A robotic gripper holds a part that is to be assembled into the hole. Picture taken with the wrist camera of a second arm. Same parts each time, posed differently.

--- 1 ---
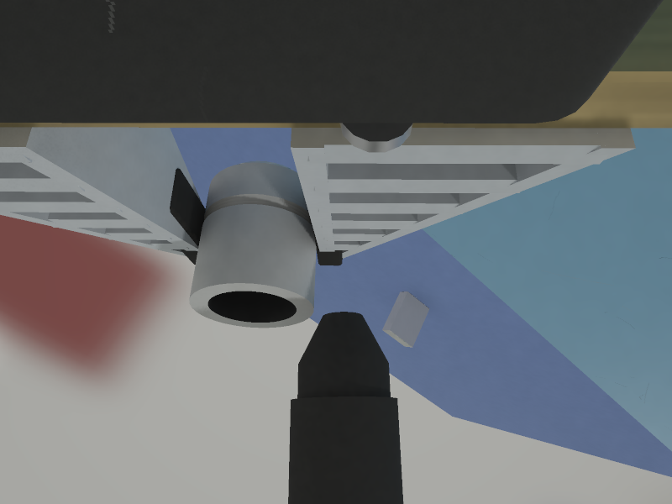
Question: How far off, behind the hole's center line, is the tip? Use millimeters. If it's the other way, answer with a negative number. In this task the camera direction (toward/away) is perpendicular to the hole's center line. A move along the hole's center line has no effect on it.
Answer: -2.1

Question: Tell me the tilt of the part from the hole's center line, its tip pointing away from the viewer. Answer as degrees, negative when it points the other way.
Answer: -7
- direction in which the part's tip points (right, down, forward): [-0.01, -0.94, 0.35]
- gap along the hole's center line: 1.5 mm

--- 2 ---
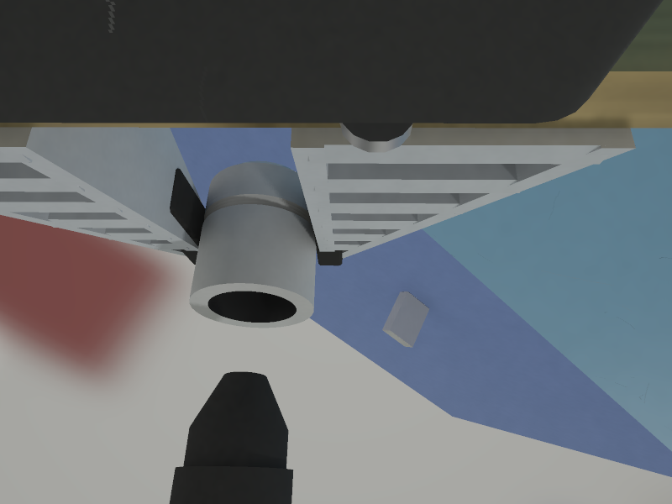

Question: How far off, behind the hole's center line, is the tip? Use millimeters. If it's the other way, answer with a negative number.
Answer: 0.1

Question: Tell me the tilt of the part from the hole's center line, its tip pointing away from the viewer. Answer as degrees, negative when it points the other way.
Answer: 0
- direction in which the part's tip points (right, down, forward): [0.01, -0.88, 0.47]
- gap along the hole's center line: 11.0 mm

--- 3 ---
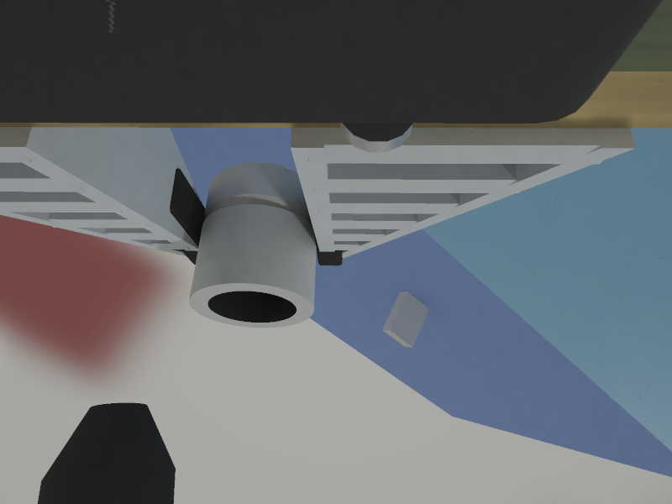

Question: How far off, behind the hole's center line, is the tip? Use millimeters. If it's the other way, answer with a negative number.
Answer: -6.2

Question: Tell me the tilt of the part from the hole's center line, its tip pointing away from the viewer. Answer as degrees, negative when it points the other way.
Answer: -1
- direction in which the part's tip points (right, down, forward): [-0.09, -0.90, 0.42]
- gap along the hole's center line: 17.3 mm

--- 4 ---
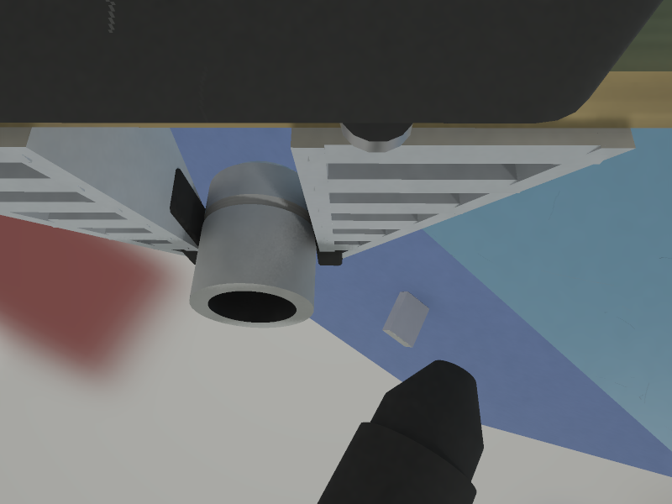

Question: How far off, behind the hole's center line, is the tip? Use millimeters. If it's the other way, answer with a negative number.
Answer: -5.0

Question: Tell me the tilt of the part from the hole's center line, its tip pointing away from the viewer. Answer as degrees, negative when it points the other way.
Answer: 5
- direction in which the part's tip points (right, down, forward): [0.51, -0.72, 0.47]
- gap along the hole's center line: 11.5 mm

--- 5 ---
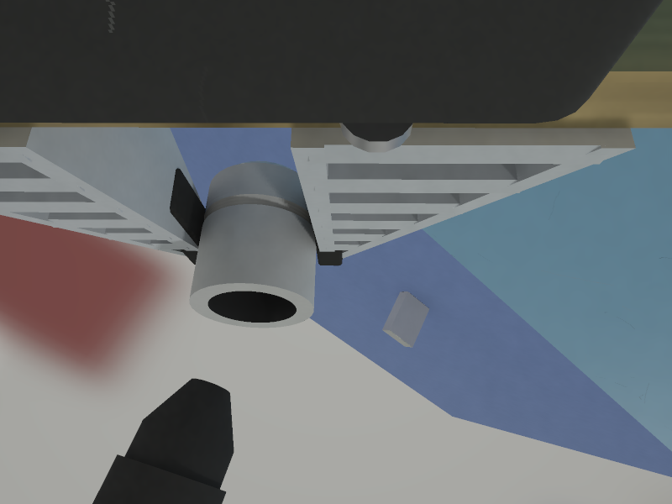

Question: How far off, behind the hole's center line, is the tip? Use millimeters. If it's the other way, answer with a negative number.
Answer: 3.8

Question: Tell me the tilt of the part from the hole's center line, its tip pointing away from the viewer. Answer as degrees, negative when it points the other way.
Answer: 0
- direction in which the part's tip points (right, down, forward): [0.28, -0.81, 0.51]
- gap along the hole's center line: 12.1 mm
